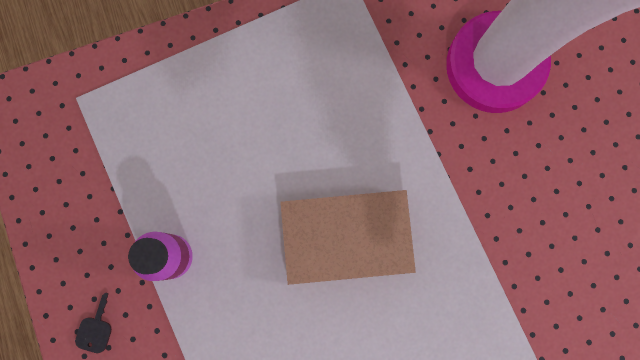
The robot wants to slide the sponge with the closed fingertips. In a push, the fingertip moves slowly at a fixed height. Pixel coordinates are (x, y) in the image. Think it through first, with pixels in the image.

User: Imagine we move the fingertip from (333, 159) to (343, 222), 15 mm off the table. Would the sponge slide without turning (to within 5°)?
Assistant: Center of mass: (346, 237)
Looking along the push, its line passes 1 mm right of the center of mass.
That leaves almost no lever to turn it.
Answer: Yes
